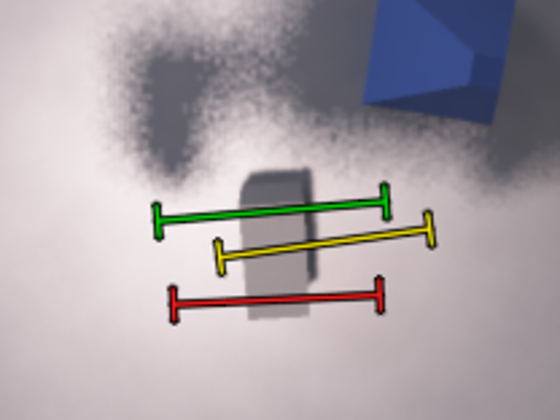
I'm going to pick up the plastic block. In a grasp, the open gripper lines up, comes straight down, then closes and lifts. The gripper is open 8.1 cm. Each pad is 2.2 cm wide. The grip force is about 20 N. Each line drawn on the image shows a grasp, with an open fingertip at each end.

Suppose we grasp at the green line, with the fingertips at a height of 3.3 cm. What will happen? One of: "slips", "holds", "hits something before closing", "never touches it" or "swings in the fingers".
never touches it
